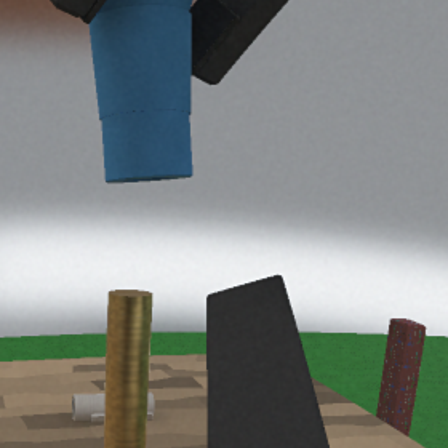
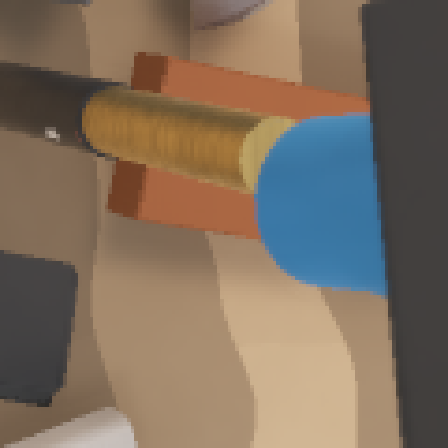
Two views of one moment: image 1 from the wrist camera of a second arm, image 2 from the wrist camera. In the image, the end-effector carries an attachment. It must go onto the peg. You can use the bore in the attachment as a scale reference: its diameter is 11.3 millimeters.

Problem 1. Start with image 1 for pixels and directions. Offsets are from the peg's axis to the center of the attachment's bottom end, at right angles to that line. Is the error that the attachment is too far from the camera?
No

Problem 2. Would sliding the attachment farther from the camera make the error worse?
No

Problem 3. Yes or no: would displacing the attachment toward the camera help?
No

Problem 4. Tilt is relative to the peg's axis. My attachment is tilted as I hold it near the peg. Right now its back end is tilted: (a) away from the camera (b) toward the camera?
a

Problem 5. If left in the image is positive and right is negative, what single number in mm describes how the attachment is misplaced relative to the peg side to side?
-3 mm

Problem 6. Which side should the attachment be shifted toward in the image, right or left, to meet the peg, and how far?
Left, 3 mm

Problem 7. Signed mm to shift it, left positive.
3 mm

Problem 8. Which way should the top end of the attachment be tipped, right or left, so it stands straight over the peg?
It should be tipped right.

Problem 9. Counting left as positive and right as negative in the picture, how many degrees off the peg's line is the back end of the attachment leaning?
6.9°
